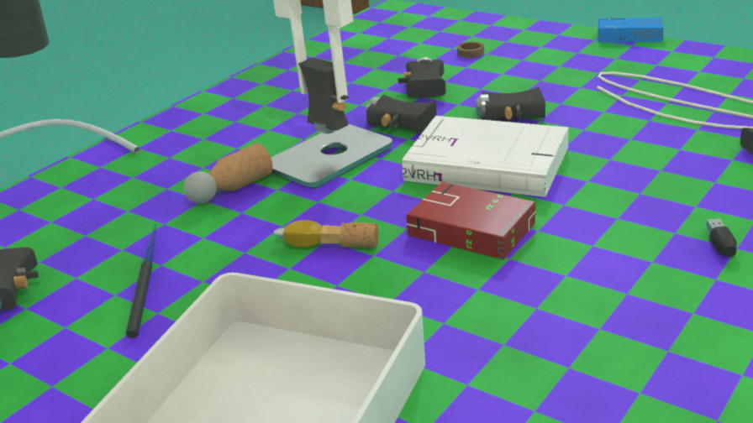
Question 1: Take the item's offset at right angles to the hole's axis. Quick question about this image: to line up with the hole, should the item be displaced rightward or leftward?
It should be displaced rightward.
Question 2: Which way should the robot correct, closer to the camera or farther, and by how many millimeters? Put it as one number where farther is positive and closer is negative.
+4.9 mm
